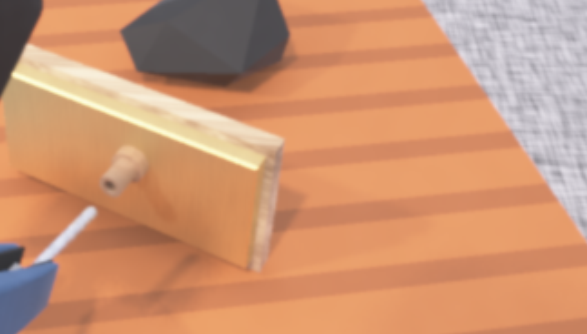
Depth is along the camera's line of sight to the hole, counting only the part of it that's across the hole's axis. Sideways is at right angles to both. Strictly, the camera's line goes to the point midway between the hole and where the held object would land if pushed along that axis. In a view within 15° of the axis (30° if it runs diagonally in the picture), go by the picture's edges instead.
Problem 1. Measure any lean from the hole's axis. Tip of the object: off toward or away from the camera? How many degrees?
Toward, 6°
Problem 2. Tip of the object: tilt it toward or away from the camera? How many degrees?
Away, 6°
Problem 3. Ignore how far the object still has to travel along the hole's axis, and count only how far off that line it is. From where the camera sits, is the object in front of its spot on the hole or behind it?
behind
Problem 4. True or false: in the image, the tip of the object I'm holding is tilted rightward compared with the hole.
True
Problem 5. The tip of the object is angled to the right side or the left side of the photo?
It is angled to the right side.
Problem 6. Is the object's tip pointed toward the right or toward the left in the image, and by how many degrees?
Toward the right, 3°
